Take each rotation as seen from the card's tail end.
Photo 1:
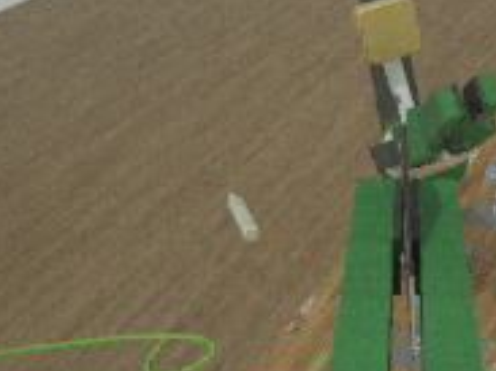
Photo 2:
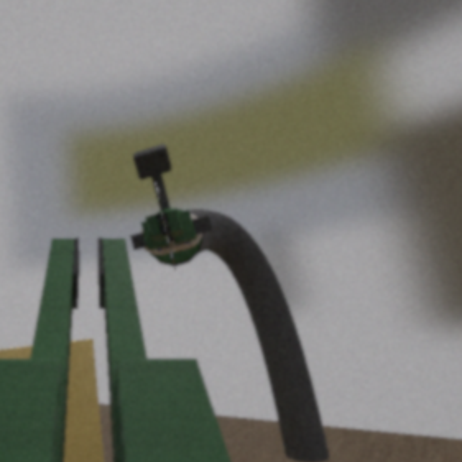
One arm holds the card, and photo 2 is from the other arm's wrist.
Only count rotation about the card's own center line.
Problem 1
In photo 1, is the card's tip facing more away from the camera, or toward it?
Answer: away
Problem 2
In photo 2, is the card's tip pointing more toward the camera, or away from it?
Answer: toward
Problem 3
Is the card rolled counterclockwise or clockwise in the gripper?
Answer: counterclockwise
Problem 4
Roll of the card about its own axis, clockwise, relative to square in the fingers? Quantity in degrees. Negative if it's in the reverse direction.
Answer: -3
